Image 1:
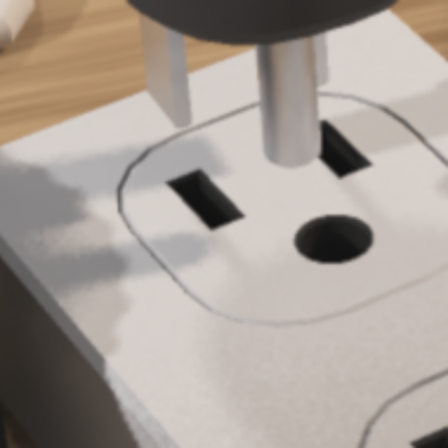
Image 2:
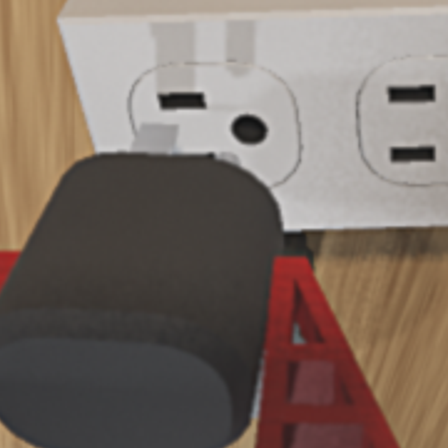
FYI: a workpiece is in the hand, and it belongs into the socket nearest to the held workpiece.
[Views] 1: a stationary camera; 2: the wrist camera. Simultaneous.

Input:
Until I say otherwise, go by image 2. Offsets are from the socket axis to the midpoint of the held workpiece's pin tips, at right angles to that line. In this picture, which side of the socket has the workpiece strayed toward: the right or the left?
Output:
It has strayed toward the left.
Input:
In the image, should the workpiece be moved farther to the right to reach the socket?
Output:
Yes
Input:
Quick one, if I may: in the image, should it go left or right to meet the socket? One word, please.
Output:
right
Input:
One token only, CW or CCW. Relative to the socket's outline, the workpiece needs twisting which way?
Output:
CCW
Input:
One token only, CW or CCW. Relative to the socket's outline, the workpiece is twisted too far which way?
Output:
CW
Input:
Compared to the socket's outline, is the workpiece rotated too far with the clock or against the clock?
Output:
with
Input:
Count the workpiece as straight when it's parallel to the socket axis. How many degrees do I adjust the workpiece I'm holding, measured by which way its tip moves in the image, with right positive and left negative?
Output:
-2.0°
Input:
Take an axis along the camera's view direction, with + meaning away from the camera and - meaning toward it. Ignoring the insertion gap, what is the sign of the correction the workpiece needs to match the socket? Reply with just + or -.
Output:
-
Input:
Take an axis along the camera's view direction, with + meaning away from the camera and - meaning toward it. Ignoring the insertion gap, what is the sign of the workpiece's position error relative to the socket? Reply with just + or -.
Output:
+
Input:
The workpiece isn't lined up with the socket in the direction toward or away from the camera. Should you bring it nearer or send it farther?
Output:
Nearer
